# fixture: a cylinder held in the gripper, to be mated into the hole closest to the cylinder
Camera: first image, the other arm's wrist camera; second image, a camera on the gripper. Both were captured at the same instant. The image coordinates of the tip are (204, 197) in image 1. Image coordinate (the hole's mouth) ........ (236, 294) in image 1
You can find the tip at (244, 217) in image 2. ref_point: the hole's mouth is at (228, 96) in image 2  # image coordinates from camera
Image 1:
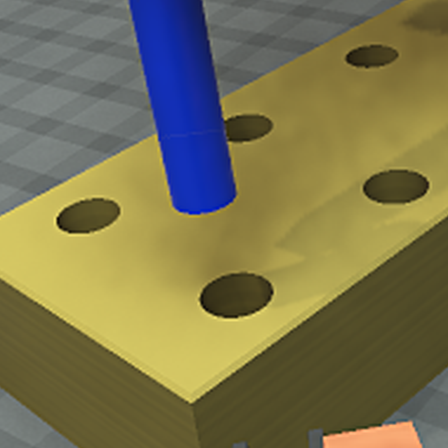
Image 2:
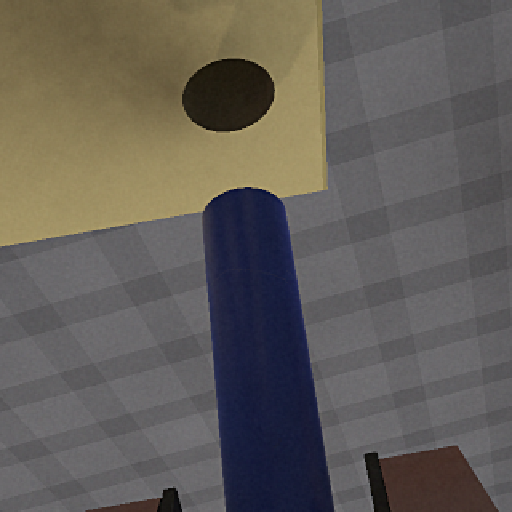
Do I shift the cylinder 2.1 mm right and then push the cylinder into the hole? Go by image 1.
No. Tilt the cylinder's back end 3° towards the camera, pivoting on its tip. Then make that move, and push it straight in.
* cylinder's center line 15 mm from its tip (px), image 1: (183, 93)
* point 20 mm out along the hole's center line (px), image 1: (216, 173)
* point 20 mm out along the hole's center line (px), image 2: (257, 226)
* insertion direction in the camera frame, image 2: [-0.16, -0.76, 0.63]
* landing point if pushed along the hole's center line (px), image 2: (221, 111)
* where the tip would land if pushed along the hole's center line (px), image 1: (221, 298)
